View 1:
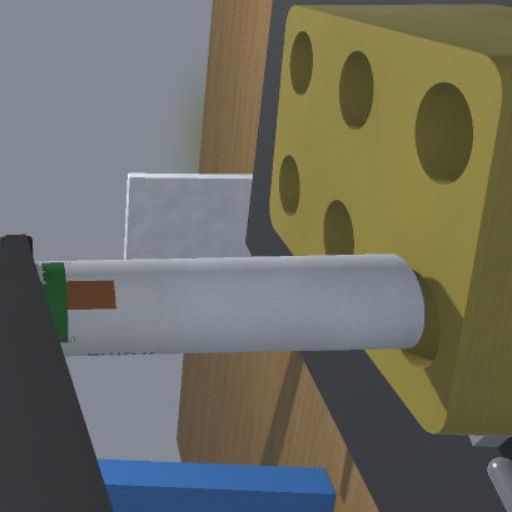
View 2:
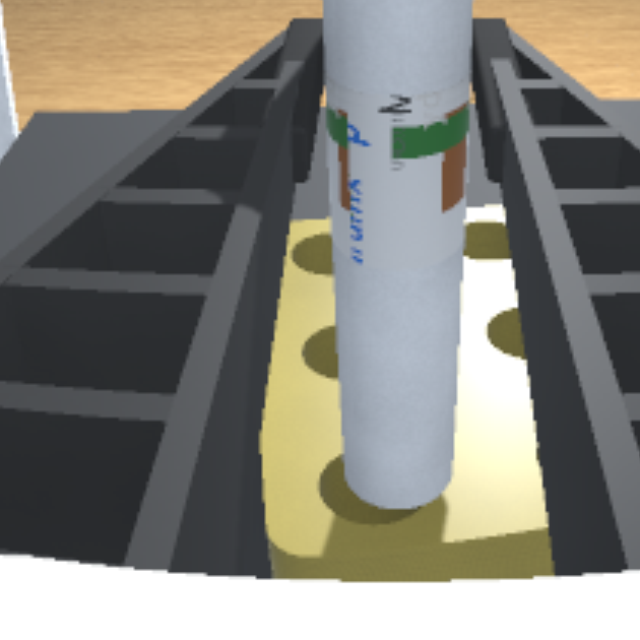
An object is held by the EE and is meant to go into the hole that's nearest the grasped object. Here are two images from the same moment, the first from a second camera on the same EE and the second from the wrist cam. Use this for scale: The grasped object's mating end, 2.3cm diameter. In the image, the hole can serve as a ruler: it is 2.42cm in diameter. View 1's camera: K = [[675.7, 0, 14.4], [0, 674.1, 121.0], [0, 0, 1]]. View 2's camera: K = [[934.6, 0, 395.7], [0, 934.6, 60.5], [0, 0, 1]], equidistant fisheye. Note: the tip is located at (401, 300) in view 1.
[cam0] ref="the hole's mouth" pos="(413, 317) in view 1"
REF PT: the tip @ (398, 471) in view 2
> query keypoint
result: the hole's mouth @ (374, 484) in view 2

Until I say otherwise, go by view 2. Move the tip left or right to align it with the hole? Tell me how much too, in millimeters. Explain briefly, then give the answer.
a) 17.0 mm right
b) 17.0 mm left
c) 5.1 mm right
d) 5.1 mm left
Tip at (398, 471), hole at (374, 484)
Gap along the axis ≈ 3.9 mm
Pushed straight in, it lands at (398, 483)
Its miss has a component of 23.7 px right
Scale that way ≈ 4.67 px/mm
Offset = 23.7 / 4.67 = 5.1 mm
=> d
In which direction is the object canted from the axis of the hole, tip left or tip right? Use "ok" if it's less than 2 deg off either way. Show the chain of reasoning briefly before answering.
Tip at (398, 471)
50 mm back along its center line: (398, 290)
If it were straight, that would be at (399, 279)
The difference has a component of 1.1 px left
At about 5.51 px/mm, that's 1.1 / 5.51 = 0.2 mm
Its tail end leans asin(0.2 / 50) = 0° that way
=> ok
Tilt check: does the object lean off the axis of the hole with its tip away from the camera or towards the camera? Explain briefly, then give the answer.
Tip at (398, 471)
50 mm back along its center line: (398, 290)
If it were straight, that would be at (399, 279)
The difference has a component of 10.4 px towards the camera
At about 3.04 px/mm, that's 10.4 / 3.04 = 3.4 mm
Its tail end leans asin(3.4 / 50) = 4° that way, so its tip points away from the camera
=> Away
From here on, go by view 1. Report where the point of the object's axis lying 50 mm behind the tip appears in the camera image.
(200, 304)
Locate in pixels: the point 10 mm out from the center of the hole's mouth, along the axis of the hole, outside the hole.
(372, 316)
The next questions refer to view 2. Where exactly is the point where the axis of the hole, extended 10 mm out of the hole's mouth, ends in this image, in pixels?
(374, 451)
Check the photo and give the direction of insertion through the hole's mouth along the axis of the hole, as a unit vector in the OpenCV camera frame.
[0.00, 0.94, 0.34]
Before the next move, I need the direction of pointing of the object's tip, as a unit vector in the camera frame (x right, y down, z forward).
[0.00, 0.91, 0.41]
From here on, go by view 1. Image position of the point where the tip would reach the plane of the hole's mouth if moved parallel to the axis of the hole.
(417, 300)
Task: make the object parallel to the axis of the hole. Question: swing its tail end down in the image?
No
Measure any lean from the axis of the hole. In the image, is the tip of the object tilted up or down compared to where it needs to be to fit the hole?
up
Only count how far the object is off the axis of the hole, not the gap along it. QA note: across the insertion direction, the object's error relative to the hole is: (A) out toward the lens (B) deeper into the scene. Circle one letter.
A
